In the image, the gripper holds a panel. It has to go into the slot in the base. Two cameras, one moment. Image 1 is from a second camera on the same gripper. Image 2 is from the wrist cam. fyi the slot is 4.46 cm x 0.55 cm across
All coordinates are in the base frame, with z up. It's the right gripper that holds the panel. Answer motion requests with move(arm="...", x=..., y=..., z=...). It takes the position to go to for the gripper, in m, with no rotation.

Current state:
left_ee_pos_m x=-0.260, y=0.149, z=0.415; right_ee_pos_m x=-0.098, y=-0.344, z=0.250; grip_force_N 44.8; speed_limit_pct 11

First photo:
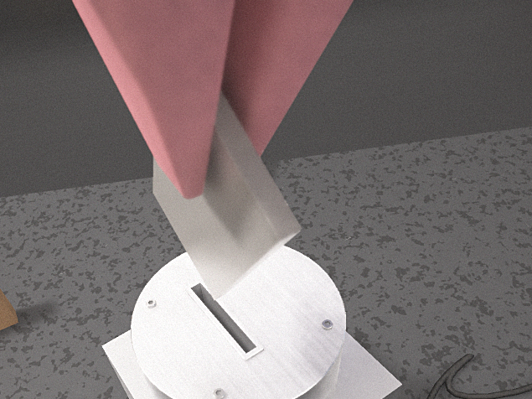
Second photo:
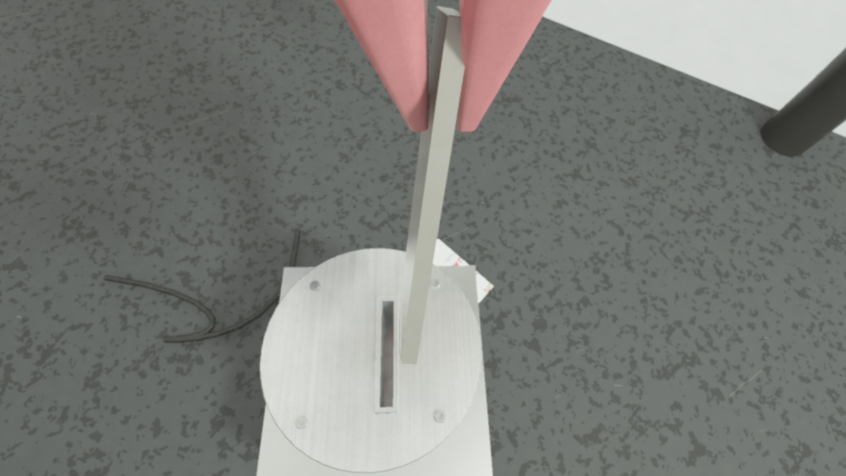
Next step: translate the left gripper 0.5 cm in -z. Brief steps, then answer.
Now at x=-0.260, y=0.149, z=0.415
Move by x=0.000, y=0.000, z=-0.005
x: -0.260 + 0.000 = -0.260
y: 0.149 + 0.000 = 0.149
z: 0.415 - 0.005 = 0.410
Answer: move(arm="left", x=-0.260, y=0.149, z=0.410)
